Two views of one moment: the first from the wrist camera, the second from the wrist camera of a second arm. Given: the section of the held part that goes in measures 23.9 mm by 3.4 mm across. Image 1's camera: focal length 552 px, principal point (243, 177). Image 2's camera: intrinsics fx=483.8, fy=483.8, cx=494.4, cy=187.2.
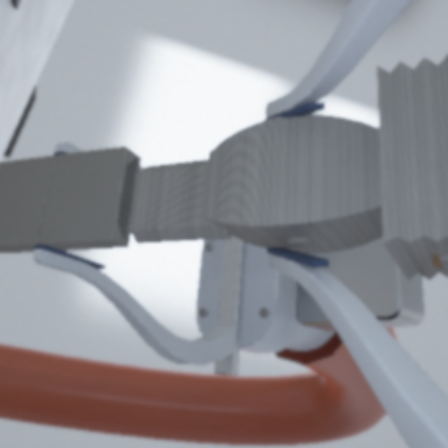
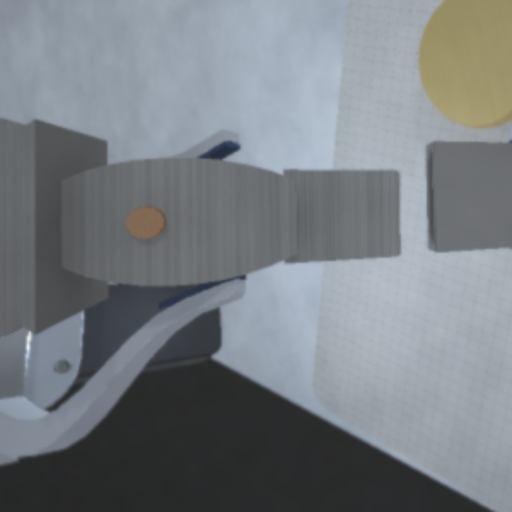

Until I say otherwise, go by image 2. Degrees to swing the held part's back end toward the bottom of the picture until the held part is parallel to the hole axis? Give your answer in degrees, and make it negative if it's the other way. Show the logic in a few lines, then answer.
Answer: Tip at (399, 213)
50 mm back along its center line: (190, 219)
If it were straight, that would be at (190, 220)
The difference has a component of 1.4 px toward the top of the picture
At about 4.17 px/mm, that's 1.4 / 4.17 = 0.3 mm
Its back end leans asin(0.3 / 50) = 0° that way
Answer: 0

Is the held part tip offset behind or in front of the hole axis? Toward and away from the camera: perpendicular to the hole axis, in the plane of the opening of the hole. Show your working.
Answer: Image 2: tip at (399, 213), hole at (430, 197)
Image 1: tip at (137, 202), hole at (128, 196)
Let g be the gap along the axis, d the offset away from image 2's camera, and s the offset downward in image 2
s ≈ 4.2 mm
In image 2 it looks 8.7 mm out along the axis: 0.97 g + 0.25 d = 8.7
In image 1 it looks 2.4 mm out along the axis: 0.82 g - 0.53 d - 0.2 s = 2.4
Solving: g = 7.5 mm, d = 5.6 mm
Answer: behind
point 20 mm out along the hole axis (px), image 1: (186, 191)
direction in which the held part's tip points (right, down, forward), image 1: [-0.92, 0.09, 0.38]
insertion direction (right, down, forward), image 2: [0.93, -0.02, 0.37]
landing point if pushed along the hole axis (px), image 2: (425, 212)
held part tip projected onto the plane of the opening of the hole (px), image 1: (115, 204)

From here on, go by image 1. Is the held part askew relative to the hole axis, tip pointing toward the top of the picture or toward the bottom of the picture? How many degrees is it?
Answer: 0°
